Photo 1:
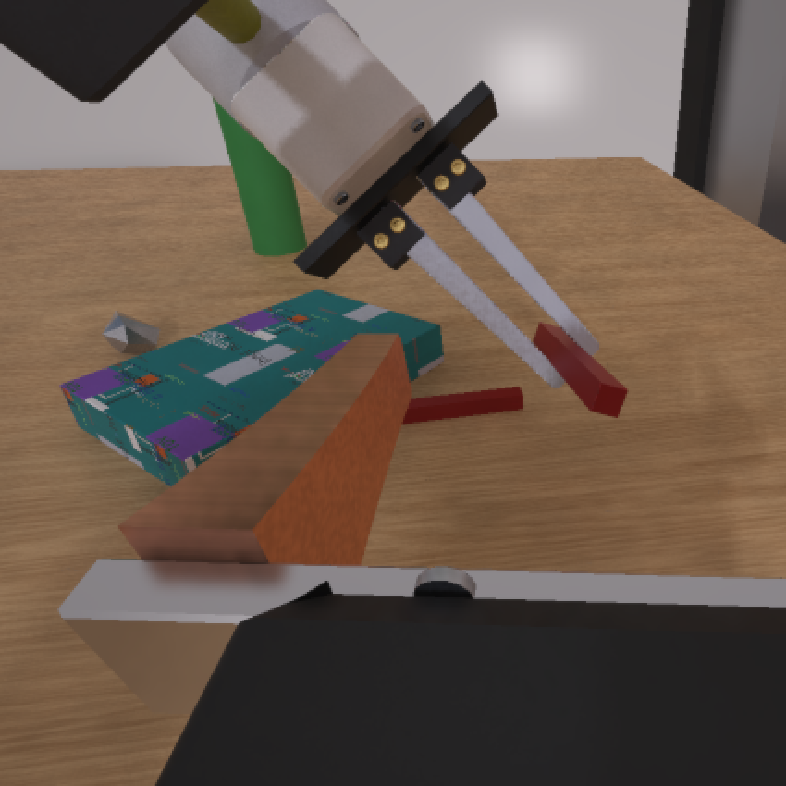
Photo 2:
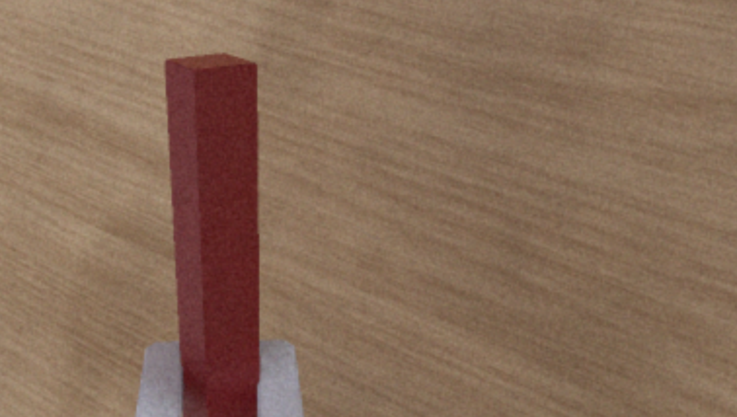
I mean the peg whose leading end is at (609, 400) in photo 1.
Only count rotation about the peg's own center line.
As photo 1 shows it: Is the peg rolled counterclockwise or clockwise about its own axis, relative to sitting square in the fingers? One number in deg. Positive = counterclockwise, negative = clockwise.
28
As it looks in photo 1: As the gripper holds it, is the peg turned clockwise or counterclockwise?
Counterclockwise
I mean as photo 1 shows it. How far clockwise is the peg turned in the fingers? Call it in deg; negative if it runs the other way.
-28
